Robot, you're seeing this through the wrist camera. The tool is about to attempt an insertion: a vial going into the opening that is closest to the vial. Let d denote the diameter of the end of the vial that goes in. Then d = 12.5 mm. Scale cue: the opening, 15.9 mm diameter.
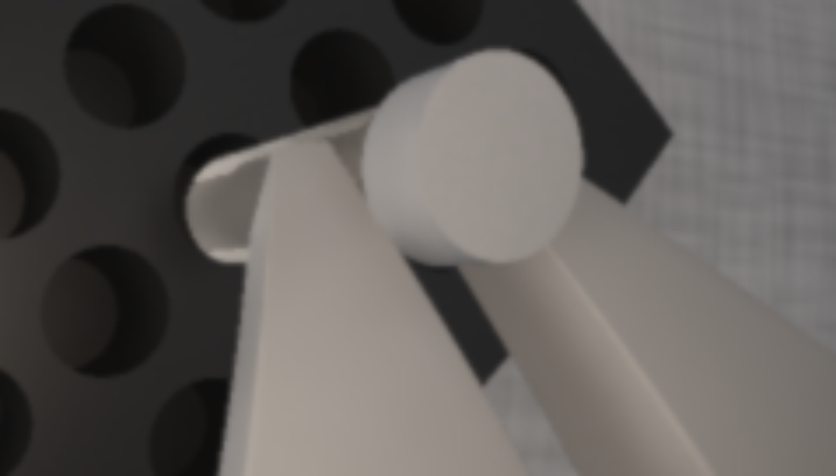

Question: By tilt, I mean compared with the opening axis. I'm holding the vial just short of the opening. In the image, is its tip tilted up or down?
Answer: Up

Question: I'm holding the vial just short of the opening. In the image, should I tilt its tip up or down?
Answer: Down

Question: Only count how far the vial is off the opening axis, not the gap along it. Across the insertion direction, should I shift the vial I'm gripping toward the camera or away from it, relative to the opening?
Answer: I should shift it away from the camera.

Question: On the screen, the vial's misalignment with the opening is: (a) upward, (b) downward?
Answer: (b) downward

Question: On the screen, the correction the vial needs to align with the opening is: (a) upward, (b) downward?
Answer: (a) upward
